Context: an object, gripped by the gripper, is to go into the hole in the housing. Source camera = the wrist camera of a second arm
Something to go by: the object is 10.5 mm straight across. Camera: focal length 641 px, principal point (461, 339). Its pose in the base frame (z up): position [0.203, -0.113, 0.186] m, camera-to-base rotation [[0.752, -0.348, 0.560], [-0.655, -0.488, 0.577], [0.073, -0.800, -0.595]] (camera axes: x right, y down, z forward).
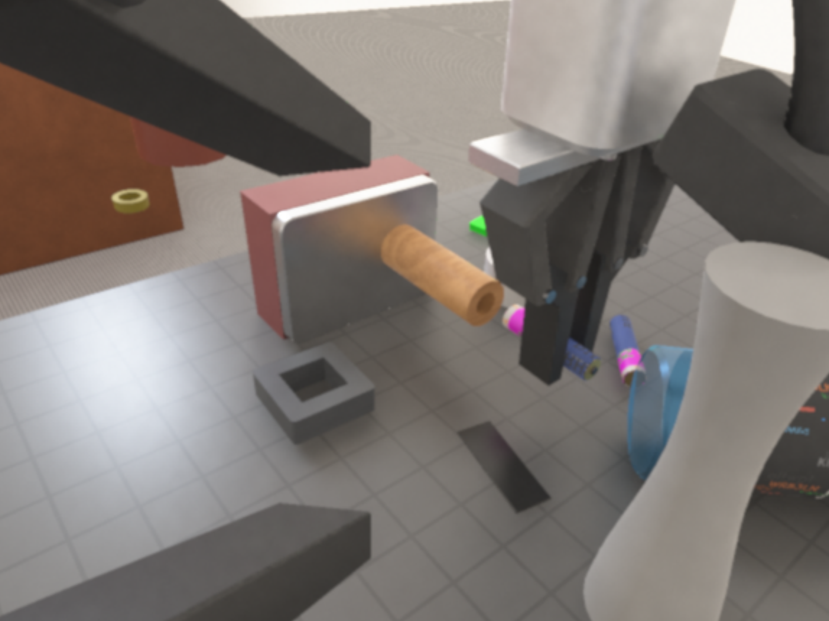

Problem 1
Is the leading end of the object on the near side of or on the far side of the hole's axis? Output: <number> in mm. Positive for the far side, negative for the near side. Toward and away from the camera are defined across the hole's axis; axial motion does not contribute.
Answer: +0.8

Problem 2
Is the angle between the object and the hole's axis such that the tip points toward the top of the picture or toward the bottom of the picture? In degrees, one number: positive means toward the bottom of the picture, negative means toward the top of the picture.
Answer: 0

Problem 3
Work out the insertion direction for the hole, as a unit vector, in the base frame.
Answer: [0.00, 1.00, 0.00]

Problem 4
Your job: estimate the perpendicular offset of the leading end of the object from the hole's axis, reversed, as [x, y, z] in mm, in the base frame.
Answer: [-1.9, 0.0, -0.9]

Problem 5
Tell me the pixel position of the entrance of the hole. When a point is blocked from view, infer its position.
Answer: (485, 304)

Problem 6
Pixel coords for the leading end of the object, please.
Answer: (511, 315)

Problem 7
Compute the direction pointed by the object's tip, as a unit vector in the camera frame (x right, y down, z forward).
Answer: [-0.66, -0.49, 0.58]
